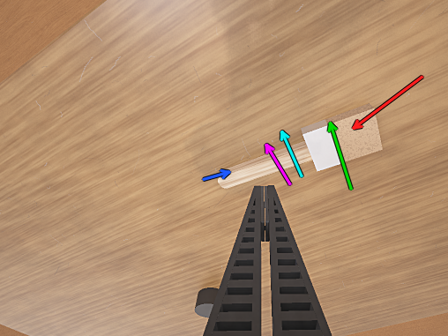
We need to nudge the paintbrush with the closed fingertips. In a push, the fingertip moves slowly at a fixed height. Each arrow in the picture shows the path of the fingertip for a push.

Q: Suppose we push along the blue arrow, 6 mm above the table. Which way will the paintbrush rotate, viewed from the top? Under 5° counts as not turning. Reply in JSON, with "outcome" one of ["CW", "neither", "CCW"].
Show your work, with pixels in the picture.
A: The push goes from (203, 179) to (228, 172).
In the picture, it goes mostly right.
The center of mass is at (310, 149).
The push's line passes through the center of mass.
Pushing right, through the center of mass, slides it with almost no turn.
Answer: {"outcome": "neither"}
